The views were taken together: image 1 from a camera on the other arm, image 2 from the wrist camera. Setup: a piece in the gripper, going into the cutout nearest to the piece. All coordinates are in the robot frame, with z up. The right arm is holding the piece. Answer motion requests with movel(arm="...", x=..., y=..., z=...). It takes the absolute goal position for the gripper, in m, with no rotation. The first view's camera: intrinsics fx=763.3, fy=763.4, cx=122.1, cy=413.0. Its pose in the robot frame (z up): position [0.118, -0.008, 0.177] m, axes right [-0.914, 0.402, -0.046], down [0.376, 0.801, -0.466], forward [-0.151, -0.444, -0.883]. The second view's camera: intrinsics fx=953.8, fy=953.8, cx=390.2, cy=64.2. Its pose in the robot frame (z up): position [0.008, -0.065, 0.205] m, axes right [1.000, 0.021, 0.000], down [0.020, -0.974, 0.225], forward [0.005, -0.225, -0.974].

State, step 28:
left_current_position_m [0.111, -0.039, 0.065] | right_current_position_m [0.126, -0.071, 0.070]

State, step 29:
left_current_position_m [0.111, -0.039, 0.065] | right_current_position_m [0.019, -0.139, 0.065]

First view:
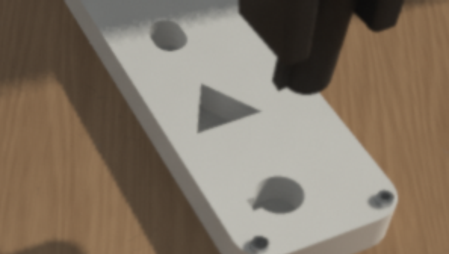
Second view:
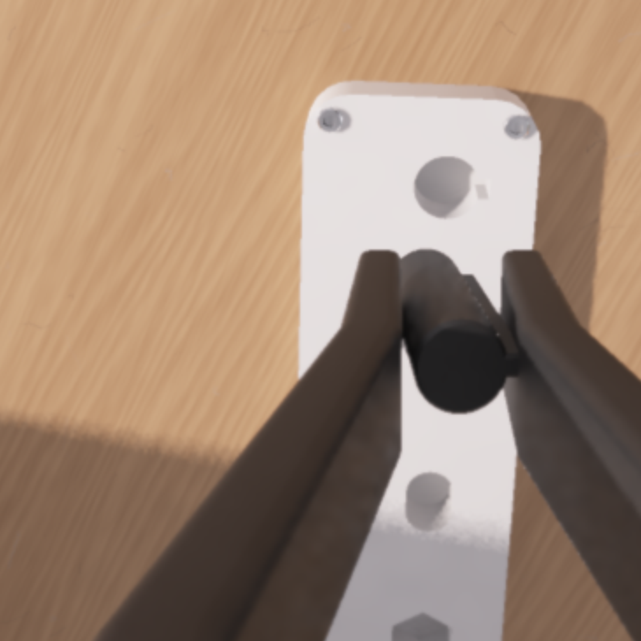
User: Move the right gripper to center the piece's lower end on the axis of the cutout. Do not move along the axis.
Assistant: movel(arm="right", x=0.025, y=-0.133, z=0.065)
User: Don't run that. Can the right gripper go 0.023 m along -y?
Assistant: movel(arm="right", x=0.019, y=-0.162, z=0.065)
